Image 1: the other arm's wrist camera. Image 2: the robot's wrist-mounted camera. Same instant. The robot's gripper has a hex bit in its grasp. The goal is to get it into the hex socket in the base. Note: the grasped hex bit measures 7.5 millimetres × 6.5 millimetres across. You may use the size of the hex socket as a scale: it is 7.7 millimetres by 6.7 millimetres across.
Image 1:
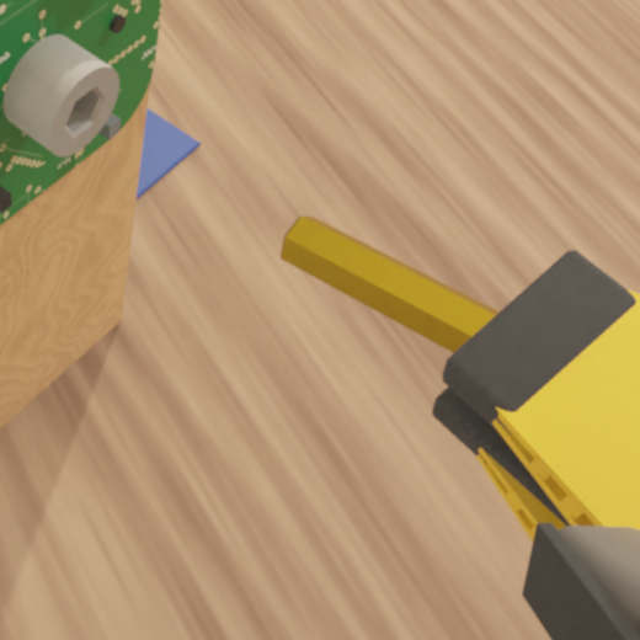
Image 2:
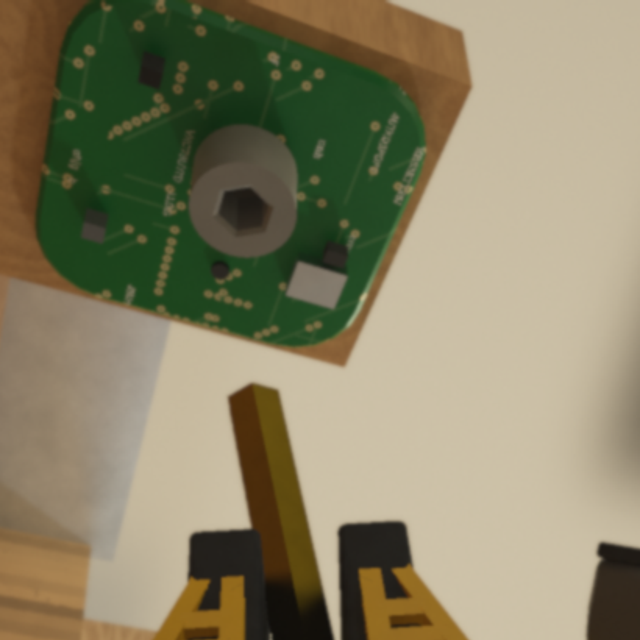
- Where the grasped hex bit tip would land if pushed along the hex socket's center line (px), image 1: [90, 95]

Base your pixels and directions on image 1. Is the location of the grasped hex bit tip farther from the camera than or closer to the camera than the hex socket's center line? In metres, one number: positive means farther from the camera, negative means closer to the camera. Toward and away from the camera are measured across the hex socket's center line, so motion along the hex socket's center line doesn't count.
-0.0019

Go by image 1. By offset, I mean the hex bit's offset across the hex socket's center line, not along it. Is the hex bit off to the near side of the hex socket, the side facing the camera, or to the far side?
near

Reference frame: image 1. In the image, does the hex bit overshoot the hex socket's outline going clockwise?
No.

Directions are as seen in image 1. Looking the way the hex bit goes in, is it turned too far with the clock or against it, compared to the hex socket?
Against it
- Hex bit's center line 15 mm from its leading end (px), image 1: [390, 286]
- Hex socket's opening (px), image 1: [85, 112]
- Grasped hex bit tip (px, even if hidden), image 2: [253, 400]
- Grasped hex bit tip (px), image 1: [294, 236]
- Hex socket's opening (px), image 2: [243, 211]

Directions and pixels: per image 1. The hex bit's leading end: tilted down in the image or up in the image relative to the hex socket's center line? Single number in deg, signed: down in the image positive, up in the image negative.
6

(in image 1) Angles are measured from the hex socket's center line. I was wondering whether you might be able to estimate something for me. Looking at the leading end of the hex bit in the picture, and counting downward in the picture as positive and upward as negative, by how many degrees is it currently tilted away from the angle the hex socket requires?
+6°
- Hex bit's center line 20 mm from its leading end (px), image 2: [278, 523]

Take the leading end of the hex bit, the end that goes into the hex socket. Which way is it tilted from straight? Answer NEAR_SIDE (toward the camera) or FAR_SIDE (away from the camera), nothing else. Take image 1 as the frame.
FAR_SIDE
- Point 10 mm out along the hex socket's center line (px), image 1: [133, 146]
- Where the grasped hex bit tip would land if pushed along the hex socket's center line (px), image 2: [261, 223]
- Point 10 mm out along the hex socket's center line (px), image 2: [240, 252]

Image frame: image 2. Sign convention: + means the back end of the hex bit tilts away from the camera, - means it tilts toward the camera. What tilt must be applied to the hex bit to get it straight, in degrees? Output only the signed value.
-2

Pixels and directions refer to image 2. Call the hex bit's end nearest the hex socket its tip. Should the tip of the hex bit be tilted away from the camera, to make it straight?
Yes

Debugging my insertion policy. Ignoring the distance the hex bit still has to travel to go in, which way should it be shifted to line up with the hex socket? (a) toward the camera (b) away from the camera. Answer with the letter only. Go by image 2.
a
